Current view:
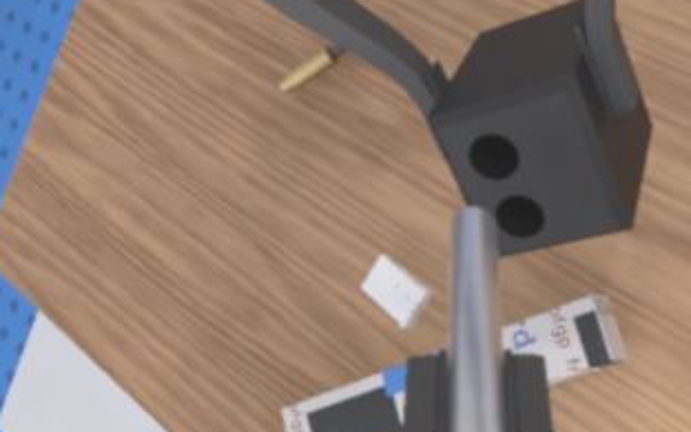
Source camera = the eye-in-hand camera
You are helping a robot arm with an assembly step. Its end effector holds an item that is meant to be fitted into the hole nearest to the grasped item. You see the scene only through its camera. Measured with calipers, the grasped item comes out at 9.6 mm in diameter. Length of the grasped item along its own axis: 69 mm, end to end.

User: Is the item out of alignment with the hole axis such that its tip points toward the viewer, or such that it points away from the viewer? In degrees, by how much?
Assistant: 5° away
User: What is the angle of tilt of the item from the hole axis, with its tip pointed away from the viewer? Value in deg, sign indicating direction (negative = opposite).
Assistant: 5
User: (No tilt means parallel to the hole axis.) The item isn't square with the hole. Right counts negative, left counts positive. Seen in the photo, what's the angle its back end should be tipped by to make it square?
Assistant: 13°
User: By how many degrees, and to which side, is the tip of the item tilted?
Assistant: 13° to the left
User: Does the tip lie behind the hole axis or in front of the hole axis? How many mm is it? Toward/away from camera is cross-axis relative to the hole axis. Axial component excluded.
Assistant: 2.2 mm behind
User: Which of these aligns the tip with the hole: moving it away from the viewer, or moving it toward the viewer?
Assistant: Toward
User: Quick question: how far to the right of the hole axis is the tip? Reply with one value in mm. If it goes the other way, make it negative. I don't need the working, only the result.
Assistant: 2.1
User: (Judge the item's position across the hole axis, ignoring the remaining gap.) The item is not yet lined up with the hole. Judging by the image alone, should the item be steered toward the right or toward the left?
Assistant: Toward the left
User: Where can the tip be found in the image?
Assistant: (472,227)
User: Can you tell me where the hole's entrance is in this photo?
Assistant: (493,157)
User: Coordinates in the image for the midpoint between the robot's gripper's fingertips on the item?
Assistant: (475,367)
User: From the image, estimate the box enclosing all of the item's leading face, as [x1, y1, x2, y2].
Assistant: [449, 207, 496, 246]
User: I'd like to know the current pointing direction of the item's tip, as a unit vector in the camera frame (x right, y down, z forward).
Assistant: [0.04, -0.58, 0.82]
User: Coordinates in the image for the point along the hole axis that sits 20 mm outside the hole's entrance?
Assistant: (472,202)
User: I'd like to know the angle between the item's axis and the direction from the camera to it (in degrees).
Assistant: 33
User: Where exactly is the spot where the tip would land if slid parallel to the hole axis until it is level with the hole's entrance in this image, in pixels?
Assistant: (498,168)
